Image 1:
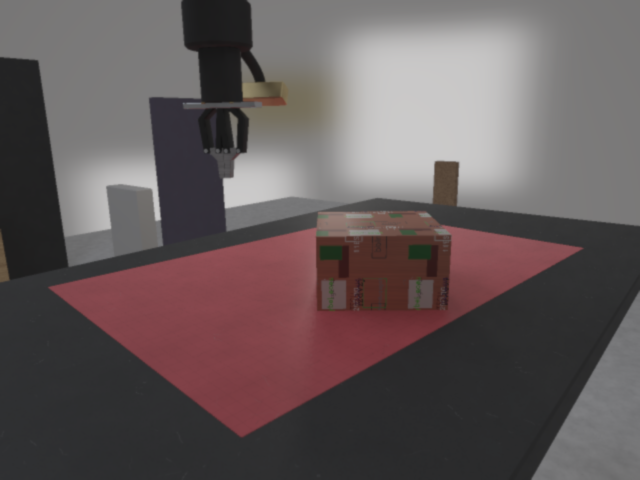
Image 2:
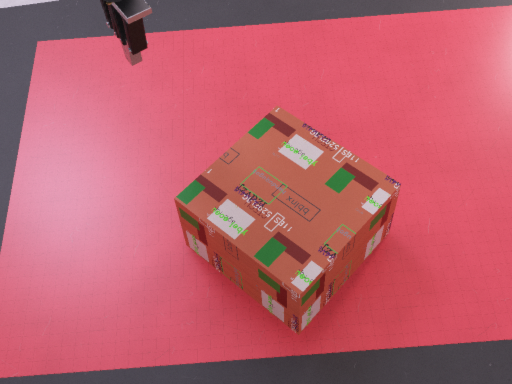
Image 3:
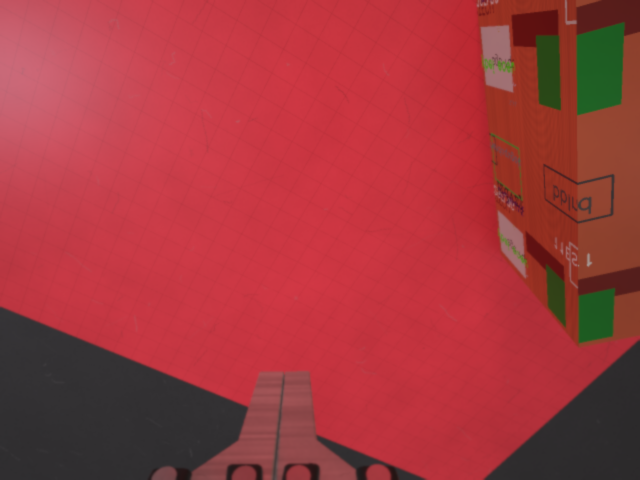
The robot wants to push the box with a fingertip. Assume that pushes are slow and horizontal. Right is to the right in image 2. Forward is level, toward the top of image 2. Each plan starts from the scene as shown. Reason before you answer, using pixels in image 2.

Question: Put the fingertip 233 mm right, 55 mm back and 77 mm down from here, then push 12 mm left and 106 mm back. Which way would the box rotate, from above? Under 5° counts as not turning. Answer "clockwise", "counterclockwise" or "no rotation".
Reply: Center of mass: (287, 216)
Path: (385, 151) to (385, 248)
Looking along the push, its line passes 88 mm left of the center of mass.
Pushing on the left turns it clockwise.
Answer: clockwise

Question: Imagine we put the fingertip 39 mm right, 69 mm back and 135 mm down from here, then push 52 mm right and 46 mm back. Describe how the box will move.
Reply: Center of mass: (287, 216)
Path: (190, 201) to (239, 239)
Looking along the push, its line passes 34 mm right of the center of mass.
Pushing on the right turns it counterclockwise.
Answer: It slides, and turns counterclockwise by about 20° (seen from above).

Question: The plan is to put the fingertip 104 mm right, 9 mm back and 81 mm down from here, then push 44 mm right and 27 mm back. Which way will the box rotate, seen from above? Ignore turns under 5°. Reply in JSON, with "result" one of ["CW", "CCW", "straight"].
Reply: Center of mass: (287, 216)
Path: (251, 120) to (295, 141)
Looking along the push, its line passes 69 mm left of the center of mass.
Pushing on the left turns it clockwise.
Answer: {"result": "CW"}
